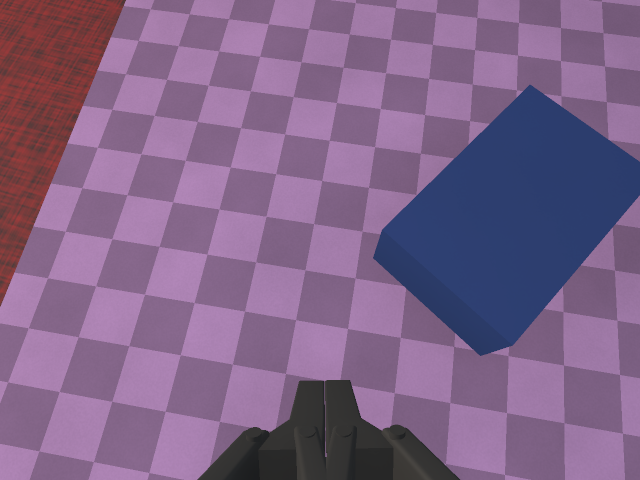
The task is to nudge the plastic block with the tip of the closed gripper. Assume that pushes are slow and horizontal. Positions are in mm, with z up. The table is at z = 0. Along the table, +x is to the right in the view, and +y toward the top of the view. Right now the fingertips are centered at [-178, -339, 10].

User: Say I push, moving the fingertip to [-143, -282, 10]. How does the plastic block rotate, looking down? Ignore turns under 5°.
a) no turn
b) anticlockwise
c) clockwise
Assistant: c

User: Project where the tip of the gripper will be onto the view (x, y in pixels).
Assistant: [413, 255]

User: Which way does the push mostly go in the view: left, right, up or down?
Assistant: up

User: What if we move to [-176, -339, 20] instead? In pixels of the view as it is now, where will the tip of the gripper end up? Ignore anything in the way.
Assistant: [332, 408]

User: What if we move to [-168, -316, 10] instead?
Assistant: [352, 342]

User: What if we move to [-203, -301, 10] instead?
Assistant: [260, 301]
